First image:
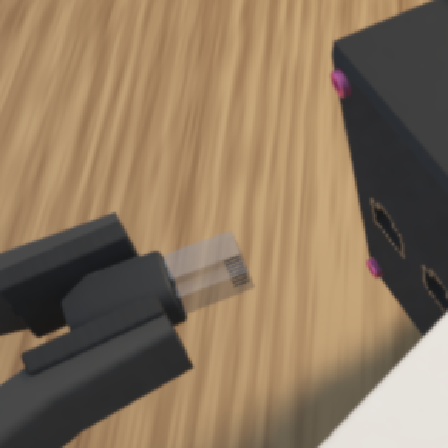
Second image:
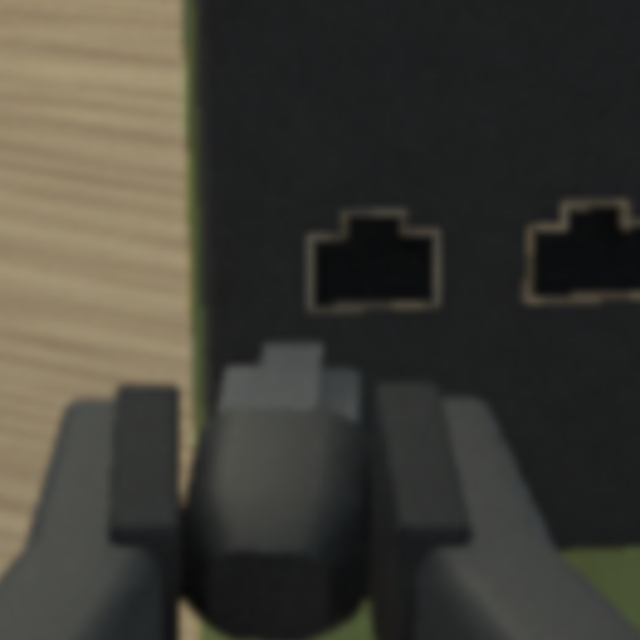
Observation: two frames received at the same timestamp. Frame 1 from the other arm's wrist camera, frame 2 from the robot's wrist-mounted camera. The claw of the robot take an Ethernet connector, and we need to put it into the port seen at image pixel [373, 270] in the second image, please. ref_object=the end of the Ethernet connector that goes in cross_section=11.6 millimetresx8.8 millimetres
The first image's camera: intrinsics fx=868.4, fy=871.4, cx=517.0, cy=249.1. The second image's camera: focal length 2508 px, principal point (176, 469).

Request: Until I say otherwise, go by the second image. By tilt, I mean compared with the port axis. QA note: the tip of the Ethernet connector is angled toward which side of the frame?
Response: Right
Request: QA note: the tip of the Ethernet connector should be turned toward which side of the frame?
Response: Left
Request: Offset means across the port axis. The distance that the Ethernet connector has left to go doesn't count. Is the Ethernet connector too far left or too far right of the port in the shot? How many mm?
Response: Left, 10.3 mm
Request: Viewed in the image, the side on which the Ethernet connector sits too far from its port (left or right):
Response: Left
